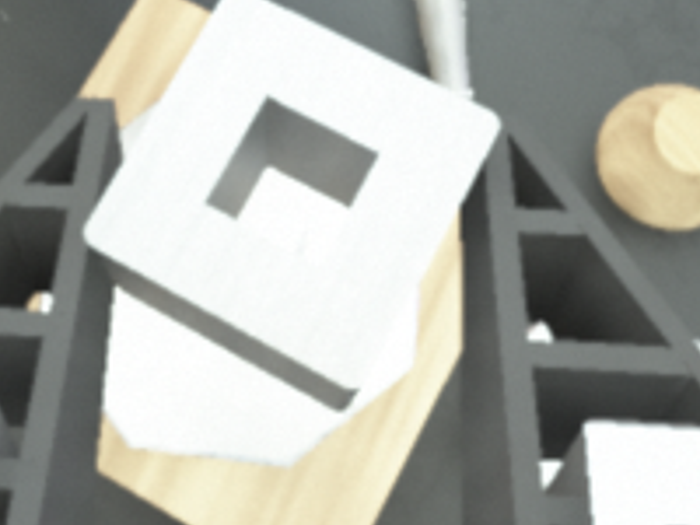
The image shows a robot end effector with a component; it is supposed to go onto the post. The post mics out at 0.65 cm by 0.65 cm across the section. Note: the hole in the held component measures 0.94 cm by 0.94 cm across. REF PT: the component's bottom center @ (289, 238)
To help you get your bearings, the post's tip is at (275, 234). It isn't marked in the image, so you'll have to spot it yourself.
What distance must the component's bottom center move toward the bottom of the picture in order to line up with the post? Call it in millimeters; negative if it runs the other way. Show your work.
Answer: Bottom at (289, 238), post at (275, 234)
Gap along the axis ≈ 57.7 mm
Pushed straight on, it lands at (284, 334)
Its miss has a component of 100.0 px toward the bottom of the picture
Scale that way ≈ 7.49 px/mm
Offset = 100.0 / 7.49 = 13.4 mm
Answer: -13.4
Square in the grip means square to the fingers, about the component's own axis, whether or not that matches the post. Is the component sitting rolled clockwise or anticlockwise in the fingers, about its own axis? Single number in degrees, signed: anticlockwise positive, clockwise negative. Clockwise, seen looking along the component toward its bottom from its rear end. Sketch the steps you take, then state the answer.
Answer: Across its bottom, its midline runs from (177, 178) to (405, 300)
Square in the fingers, that would run from (161, 231) to (419, 245)
So it's rolled about 26° clockwise
Answer: -26
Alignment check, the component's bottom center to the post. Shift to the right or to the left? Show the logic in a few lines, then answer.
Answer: Bottom at (289, 238), post at (275, 234)
Gap along the axis ≈ 57.7 mm
Pushed straight on, it lands at (284, 334)
Its miss has a component of 7.7 px to the right
Scale that way ≈ 7.57 px/mm
Offset = 7.7 / 7.57 = 1.0 mm
Answer: Left
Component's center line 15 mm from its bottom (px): (291, 195)
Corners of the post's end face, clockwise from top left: (265, 202), (308, 225), (284, 267), (241, 244)
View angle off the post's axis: 13°
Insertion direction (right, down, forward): [0.06, 0.30, 0.95]
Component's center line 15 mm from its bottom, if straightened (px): (291, 194)
